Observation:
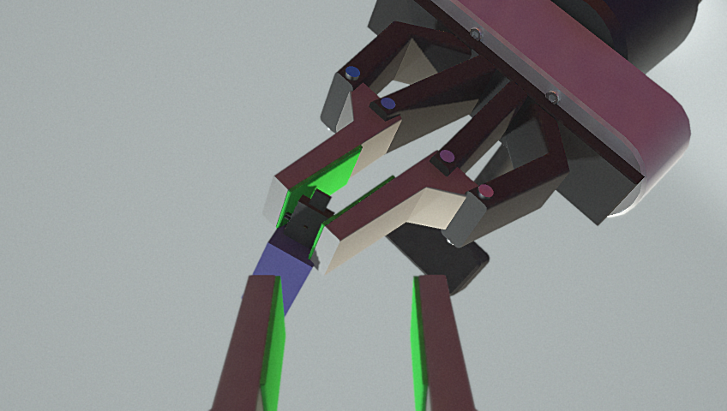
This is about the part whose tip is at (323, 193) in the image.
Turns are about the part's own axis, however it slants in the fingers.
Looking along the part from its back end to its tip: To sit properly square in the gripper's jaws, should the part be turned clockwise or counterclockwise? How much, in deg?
Counterclockwise, 21.3°

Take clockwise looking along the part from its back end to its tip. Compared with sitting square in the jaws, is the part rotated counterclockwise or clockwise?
Clockwise

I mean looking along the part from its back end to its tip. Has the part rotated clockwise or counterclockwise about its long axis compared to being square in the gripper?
Clockwise

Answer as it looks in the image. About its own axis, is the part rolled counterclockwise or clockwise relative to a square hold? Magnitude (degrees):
Counterclockwise, 21.3°

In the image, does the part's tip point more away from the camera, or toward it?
Toward
